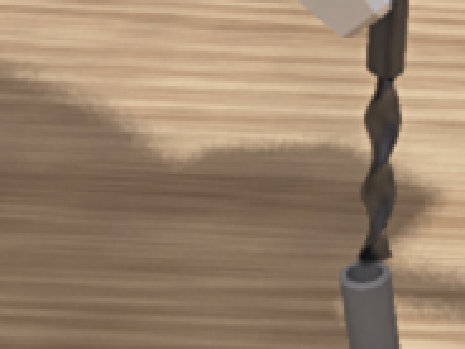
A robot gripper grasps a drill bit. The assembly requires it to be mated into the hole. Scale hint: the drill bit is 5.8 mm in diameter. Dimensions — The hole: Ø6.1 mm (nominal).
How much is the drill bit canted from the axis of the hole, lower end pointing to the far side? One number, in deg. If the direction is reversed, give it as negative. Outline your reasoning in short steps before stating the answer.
If it were straight, the drill bit would be seen about 57° from end-on
It's seen about 50° from end-on
Its back end leans 57 - 50 = 7° to the near side, so its lower end points to the far side
Answer: 7
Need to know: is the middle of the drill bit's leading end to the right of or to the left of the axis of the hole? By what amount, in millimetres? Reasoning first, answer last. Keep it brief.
Lower end at (374, 256), hole at (364, 272)
Gap along the axis ≈ 0.6 mm
Pushed straight in, it lands at (374, 259)
Its miss has a component of 11.8 px right
Scale that way ≈ 6.1 px/mm
Offset = 11.8 / 6.1 = 1.9 mm
Answer: right, 1.9 mm
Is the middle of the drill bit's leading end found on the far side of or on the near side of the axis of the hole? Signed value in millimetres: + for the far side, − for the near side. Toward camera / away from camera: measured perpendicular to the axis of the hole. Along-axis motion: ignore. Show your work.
Lower end at (374, 256), hole at (364, 272)
Gap along the axis ≈ 0.6 mm
Pushed straight in, it lands at (374, 259)
Its miss has a component of 11.5 px to the far side
Scale that way ≈ 3.3 px/mm
Offset = 11.5 / 3.3 = 3.5 mm
Answer: 3.5
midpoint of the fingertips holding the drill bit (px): (391, 6)
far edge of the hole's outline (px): (363, 262)
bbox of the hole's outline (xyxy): [345, 262, 383, 282]
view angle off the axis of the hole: 56°
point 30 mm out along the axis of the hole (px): (342, 113)
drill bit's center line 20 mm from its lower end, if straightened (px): (360, 153)
